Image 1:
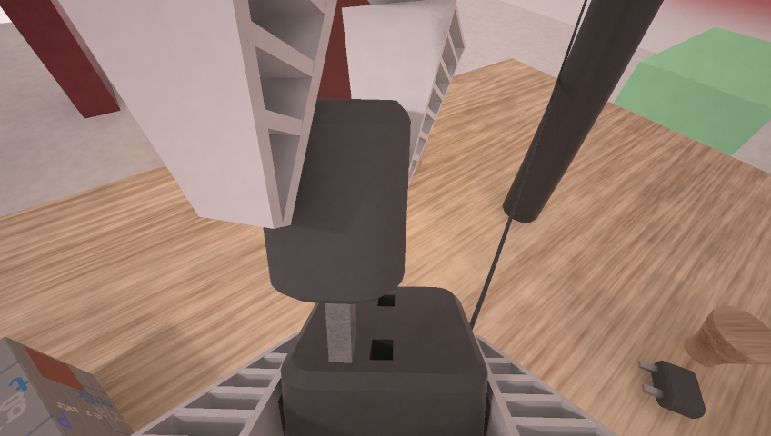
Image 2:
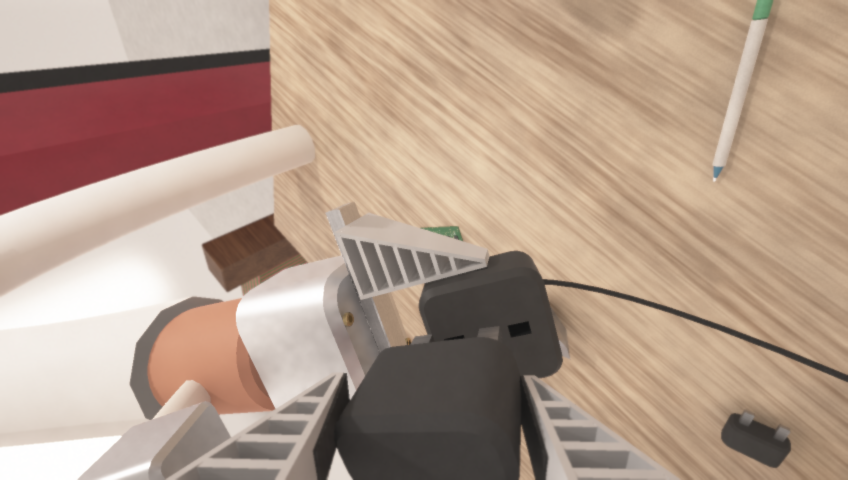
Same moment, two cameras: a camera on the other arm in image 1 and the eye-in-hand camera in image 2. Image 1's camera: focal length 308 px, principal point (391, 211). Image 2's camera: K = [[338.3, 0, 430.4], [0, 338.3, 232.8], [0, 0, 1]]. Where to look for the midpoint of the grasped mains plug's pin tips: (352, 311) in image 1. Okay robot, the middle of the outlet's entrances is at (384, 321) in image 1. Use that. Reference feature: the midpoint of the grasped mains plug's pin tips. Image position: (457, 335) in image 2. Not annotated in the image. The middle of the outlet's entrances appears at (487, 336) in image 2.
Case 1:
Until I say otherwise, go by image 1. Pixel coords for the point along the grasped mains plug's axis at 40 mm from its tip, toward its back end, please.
(347, 120)
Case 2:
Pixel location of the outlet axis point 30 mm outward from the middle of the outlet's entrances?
(384, 201)
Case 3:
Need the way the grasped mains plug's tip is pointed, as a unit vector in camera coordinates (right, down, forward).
[-0.02, 0.94, 0.35]
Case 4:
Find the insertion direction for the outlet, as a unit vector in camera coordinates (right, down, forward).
[-0.01, 0.98, 0.19]
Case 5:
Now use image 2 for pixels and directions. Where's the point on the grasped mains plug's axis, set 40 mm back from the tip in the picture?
(420, 449)
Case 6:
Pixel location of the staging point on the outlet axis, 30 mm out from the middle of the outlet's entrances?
(492, 402)
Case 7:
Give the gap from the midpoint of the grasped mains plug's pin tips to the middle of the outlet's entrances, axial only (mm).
7.0 mm
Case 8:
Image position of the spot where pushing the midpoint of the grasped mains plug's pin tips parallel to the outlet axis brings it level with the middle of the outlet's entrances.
(458, 324)
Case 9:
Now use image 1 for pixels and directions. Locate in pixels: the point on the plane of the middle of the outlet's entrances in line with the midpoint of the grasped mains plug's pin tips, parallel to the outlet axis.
(352, 340)
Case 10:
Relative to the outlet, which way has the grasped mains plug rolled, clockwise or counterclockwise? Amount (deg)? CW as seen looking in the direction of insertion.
0°
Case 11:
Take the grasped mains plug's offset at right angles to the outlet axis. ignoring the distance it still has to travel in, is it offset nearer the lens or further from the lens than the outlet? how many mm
nearer the lens, 7.5 mm
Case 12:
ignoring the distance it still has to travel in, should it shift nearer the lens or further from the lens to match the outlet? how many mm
further from the lens, 7.5 mm
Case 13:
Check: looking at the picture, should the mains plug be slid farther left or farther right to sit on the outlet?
Farther right
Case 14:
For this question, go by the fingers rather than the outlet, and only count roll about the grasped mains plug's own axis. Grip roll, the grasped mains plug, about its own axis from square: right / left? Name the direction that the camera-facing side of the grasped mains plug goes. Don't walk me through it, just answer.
Right
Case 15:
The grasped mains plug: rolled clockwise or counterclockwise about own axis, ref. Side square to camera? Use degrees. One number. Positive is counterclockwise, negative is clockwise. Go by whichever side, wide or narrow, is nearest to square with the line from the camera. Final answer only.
-9
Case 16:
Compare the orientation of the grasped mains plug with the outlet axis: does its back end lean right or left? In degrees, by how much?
0°
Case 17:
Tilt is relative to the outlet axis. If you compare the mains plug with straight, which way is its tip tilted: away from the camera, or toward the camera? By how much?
Away from the camera, 10 degrees
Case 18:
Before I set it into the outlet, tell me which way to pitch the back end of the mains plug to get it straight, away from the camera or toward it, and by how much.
Away from the camera by 10°
